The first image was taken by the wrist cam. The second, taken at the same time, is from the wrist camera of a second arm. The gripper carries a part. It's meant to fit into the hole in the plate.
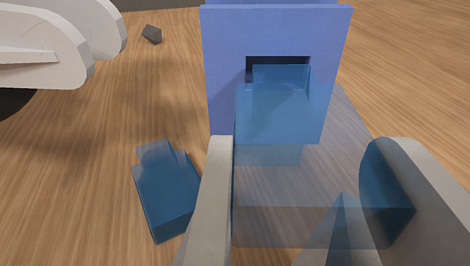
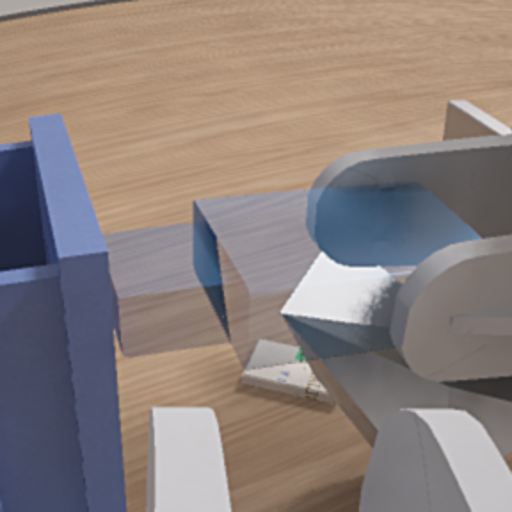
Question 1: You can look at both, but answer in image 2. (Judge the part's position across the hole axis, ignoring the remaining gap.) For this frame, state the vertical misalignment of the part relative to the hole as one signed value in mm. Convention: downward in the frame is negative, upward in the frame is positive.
+1 mm

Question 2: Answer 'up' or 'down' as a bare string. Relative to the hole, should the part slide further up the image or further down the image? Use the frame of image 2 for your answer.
down

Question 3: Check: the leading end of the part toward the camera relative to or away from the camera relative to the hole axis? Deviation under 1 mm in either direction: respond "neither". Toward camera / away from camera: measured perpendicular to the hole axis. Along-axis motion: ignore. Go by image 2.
neither
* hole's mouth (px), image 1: (276,74)
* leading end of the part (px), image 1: (279,77)
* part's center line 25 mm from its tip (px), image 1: (288,115)
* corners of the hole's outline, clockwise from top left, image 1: (245,57), (309,57), (303,89), (245,89)
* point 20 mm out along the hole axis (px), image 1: (282,101)
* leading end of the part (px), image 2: (109,293)
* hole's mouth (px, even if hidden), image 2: (90,300)
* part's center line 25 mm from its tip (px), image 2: (258,273)
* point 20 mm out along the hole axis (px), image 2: (211,284)
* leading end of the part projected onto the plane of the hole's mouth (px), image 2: (89,296)
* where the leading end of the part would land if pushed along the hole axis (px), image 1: (278,73)
